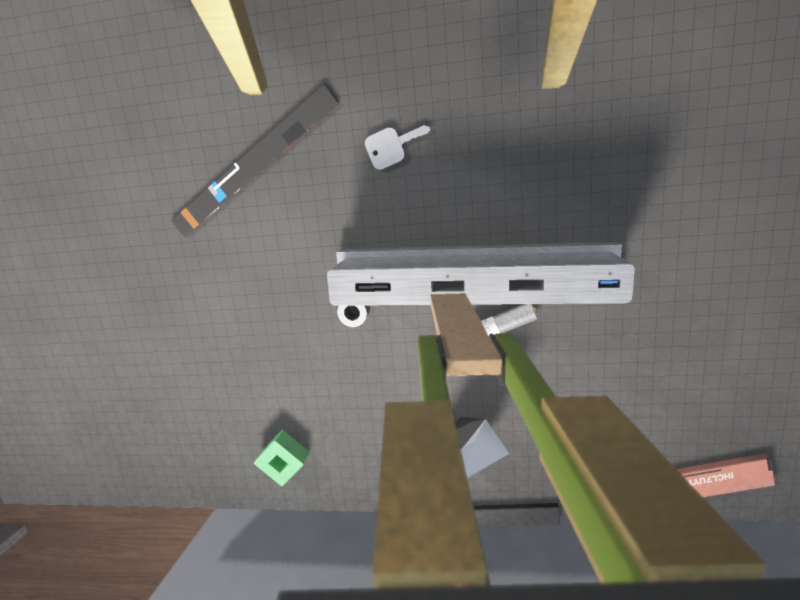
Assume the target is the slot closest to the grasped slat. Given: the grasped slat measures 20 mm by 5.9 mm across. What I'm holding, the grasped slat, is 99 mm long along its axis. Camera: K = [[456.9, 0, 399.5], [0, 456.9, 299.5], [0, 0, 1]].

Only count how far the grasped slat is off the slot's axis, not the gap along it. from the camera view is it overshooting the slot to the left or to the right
to the right
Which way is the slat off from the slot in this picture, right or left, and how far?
Right, 1.3 mm
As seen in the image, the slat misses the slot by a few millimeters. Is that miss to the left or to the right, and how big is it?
To the right, 1.3 mm
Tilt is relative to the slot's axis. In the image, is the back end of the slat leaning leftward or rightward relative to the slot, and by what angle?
Rightward, 8°
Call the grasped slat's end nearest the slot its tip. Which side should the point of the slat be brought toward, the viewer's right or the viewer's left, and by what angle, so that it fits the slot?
The viewer's right, 8°
